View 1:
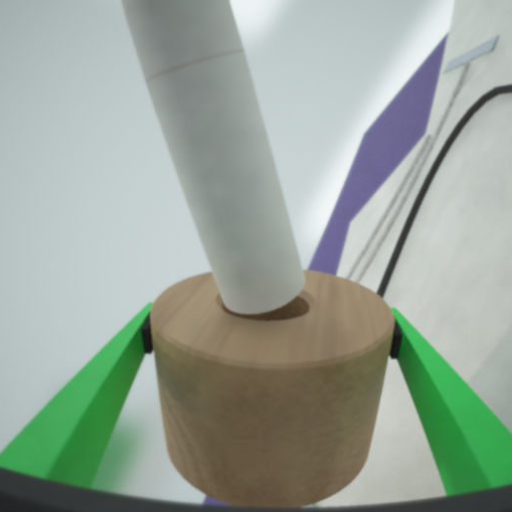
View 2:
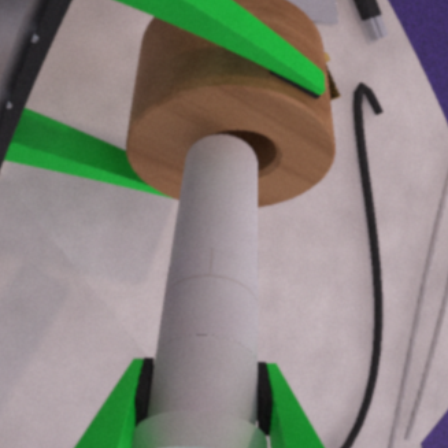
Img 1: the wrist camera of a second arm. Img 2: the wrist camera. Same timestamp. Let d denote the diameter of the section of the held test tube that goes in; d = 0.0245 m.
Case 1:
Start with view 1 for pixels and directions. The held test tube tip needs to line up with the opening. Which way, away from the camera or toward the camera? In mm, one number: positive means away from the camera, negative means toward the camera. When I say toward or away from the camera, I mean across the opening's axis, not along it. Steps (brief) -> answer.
View 1: tip at x=264, y=290, opening at x=265, y=299
View 2: tip at x=221, y=163, opening at x=237, y=156
Let g be the gap along the axis, d the offset away from view 1's camera, and s the offset to the right in view 1
s ≈ -0.5 mm
In view 1 it looks 2.5 mm out along the axis: 0.93 g + 0.38 d = 2.5
In view 2 it looks -5.6 mm across the axis (right is positive): 0.85 d - 0.52 s = -5.6
Solving: g = 5.5 mm, d = -6.9 mm
=> +6.9

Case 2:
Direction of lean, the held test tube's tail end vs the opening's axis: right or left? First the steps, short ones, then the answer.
Tip at x=264, y=290
50 mm back along its center line: x=211, y=120
If it were straight, that would be at x=269, y=112
The difference has a component of 55.5 px left
At about 3.93 px/mm, that's 55.5 / 3.93 = 14.1 mm
Its tail end leans asin(14.1 / 50) = 16° that way, so its tip points right
=> Left

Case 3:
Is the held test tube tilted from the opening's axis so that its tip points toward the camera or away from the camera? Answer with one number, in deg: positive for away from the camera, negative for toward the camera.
+11
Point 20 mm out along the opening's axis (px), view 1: x=267, y=236
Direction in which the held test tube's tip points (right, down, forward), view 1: [0.25, 0.85, 0.46]
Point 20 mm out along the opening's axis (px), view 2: x=237, y=205
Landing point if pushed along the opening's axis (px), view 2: x=221, y=150
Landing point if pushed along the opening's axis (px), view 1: x=264, y=308
